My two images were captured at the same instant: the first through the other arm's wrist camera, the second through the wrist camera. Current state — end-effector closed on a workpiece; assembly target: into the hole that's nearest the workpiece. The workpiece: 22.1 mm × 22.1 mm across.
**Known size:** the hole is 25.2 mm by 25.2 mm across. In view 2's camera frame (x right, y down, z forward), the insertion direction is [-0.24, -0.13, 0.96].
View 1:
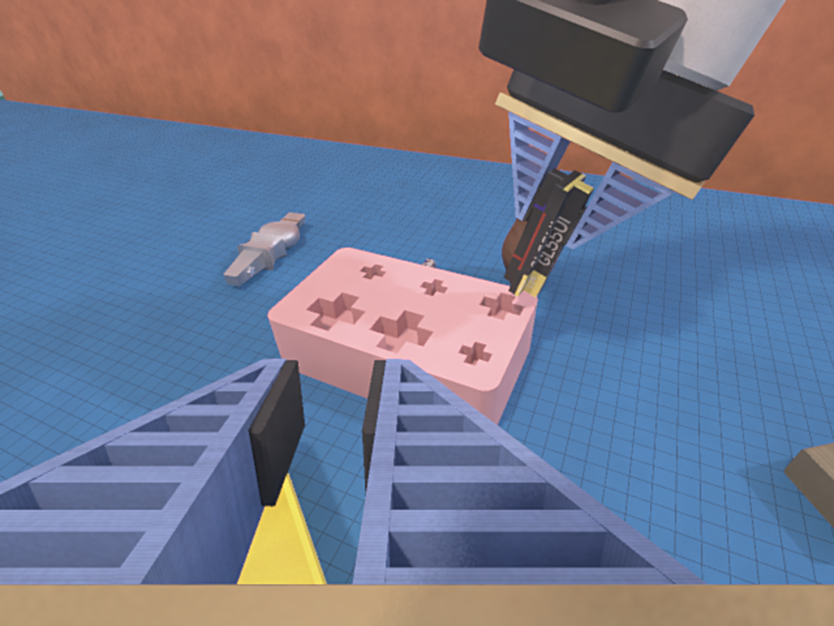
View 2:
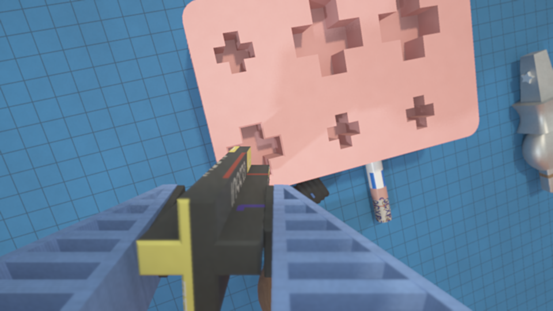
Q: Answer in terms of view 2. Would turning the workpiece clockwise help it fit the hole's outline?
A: No.

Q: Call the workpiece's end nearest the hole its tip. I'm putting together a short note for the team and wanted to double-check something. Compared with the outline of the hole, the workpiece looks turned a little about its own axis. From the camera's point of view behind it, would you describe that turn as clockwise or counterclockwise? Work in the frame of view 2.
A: Clockwise

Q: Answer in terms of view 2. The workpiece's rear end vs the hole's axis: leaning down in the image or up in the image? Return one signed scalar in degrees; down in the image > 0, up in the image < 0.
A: 2

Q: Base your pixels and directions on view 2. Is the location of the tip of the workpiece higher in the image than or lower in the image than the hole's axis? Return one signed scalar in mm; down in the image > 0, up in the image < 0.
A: 6.7

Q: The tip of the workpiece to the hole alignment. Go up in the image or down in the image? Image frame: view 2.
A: up

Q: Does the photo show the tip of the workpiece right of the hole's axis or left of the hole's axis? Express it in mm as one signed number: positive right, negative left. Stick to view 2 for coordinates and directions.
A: -8.2

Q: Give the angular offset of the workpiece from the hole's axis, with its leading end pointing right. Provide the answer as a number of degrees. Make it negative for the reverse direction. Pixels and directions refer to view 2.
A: 14

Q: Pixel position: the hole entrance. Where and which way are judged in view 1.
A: (501, 304)

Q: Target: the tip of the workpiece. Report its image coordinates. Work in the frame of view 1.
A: (521, 285)

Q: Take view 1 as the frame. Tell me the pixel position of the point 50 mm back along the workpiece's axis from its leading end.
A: (554, 216)

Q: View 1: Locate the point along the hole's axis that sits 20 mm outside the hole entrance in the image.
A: (504, 278)

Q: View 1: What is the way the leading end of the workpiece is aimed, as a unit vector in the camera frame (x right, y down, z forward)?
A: [-0.17, 0.67, 0.72]

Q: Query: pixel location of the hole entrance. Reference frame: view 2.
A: (256, 152)

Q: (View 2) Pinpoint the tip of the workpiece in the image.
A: (243, 172)

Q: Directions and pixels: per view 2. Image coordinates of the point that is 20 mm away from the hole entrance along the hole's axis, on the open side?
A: (265, 157)

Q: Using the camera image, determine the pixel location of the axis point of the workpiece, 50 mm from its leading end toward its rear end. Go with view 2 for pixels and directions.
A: (221, 215)

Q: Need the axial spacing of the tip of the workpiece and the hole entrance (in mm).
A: 14.1 mm

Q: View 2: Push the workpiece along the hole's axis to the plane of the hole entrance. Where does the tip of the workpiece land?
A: (239, 166)

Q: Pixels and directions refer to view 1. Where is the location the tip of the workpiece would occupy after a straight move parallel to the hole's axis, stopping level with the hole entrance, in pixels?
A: (519, 304)

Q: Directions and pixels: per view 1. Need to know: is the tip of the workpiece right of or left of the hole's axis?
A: right

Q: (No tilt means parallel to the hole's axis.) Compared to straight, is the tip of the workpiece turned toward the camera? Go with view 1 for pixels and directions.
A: No
